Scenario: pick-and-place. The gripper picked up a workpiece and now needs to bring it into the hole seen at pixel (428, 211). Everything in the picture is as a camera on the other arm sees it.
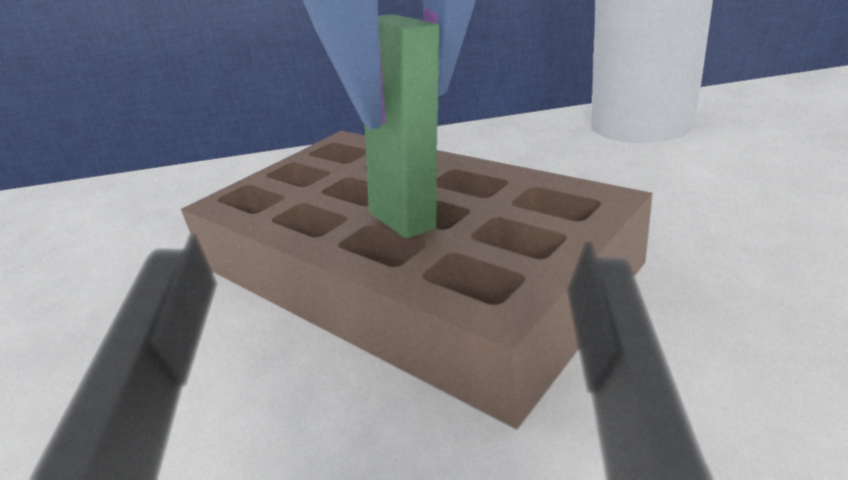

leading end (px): (401, 219)
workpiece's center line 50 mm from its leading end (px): (399, 102)
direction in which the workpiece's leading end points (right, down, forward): [0.00, 0.87, 0.49]
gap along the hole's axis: 2.4 mm
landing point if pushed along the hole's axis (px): (402, 224)
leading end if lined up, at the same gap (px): (427, 206)
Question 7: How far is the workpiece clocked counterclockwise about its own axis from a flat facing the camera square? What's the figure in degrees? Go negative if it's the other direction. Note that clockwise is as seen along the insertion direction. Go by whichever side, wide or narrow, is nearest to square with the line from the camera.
33
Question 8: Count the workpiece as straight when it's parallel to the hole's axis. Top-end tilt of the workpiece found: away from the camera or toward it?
The top end is tilted 2° away from the camera.
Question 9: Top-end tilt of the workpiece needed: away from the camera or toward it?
The top end needs tilting 2° toward the camera.
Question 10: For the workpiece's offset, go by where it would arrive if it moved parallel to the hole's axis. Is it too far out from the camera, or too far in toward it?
Too far in toward the camera, 8.0 mm.
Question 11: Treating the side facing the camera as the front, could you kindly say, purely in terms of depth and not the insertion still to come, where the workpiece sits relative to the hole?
In front of it
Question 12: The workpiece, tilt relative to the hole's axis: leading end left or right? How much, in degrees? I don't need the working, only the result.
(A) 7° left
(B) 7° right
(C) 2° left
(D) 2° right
A
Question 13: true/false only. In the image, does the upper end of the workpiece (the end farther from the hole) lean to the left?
false
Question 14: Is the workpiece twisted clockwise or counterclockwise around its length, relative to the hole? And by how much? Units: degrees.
clockwise, 15°
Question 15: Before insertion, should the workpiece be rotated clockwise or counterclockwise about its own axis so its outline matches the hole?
counterclockwise
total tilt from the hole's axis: 7°
